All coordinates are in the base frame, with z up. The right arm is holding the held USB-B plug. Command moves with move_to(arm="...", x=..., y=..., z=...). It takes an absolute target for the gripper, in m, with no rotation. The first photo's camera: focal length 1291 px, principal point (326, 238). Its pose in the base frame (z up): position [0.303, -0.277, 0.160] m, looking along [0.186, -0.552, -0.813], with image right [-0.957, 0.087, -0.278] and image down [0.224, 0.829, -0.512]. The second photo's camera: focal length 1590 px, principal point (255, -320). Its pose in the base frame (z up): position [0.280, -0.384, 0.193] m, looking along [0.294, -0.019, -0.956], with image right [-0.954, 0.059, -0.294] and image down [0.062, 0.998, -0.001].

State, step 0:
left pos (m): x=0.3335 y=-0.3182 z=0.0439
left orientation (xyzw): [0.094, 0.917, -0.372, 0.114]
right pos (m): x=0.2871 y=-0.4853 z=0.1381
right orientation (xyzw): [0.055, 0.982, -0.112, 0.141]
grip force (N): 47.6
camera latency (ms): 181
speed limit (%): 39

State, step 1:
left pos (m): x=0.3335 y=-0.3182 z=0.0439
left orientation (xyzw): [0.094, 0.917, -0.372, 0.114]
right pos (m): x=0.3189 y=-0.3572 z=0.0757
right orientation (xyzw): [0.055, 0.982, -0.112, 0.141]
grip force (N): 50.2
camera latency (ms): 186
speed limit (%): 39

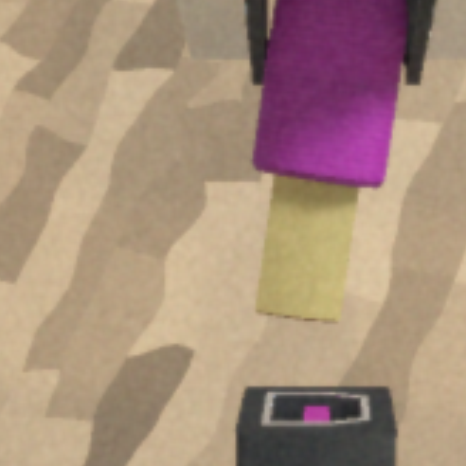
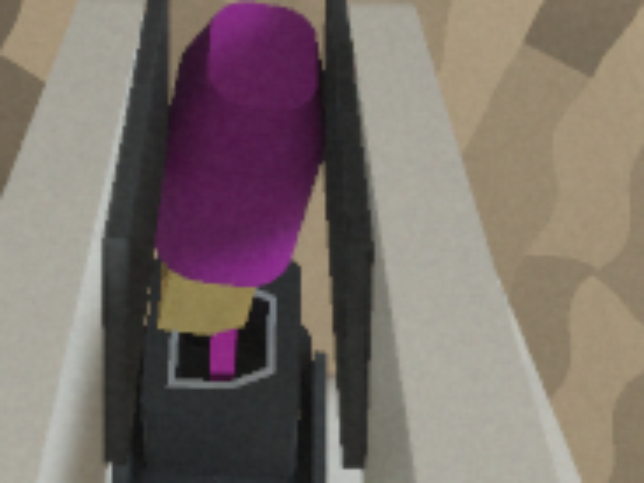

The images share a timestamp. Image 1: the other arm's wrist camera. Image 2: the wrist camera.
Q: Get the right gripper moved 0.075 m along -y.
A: move_to(arm="right", x=0.3189, y=-0.4322, z=0.0757)
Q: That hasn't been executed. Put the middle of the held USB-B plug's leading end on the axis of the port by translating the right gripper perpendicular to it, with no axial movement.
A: move_to(arm="right", x=0.3175, y=-0.3576, z=0.0747)
